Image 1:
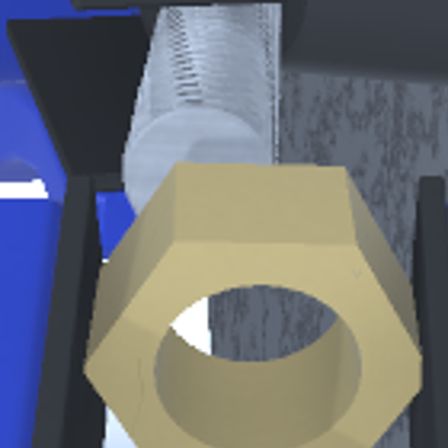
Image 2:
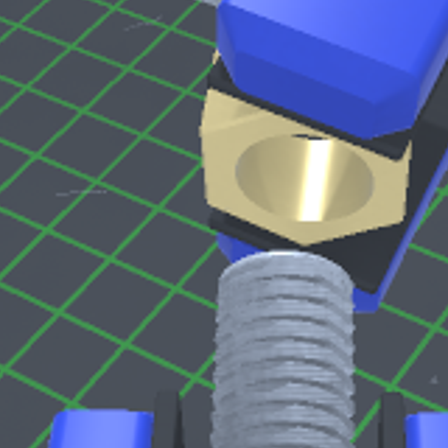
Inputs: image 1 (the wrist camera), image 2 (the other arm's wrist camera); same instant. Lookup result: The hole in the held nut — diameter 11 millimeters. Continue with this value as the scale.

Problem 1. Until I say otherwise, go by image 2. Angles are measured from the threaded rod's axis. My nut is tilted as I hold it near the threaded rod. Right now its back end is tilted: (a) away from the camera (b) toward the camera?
a

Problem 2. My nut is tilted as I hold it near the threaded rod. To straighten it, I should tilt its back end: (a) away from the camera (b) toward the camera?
b

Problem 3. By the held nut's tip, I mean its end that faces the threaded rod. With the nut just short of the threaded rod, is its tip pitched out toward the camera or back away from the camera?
Out toward the camera

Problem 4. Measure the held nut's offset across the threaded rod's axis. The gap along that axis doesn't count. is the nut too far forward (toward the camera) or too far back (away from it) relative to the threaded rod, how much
too far back, 4 mm

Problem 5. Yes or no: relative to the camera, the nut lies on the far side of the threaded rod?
Yes

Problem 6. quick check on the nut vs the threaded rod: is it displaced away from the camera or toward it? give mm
away from the camera, 4 mm

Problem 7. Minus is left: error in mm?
1 mm

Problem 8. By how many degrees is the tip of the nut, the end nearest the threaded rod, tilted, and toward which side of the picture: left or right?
6° to the left

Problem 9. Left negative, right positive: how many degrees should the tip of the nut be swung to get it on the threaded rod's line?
6°
